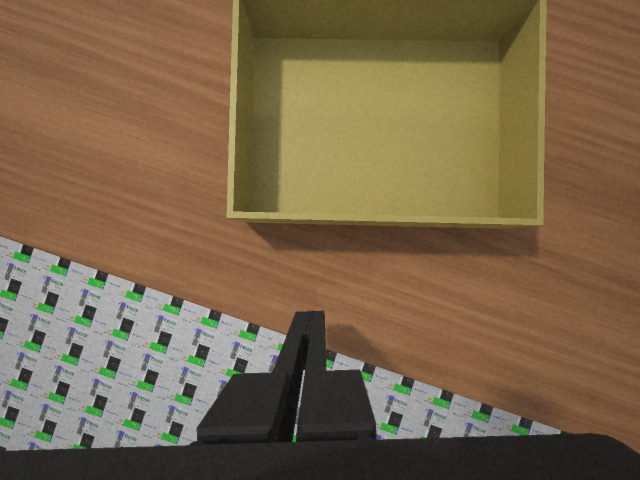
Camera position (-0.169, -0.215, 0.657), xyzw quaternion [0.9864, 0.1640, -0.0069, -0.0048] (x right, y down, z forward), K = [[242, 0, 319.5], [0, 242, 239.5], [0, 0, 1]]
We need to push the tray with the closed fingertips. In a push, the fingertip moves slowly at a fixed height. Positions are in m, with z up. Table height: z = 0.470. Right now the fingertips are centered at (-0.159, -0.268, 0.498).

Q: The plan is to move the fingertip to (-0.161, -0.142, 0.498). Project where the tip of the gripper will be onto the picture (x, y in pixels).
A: (369, 143)

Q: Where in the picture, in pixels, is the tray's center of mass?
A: (377, 124)

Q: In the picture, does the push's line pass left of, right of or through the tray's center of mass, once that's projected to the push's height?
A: Through it

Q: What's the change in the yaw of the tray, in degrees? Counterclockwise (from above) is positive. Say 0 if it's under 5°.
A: 0
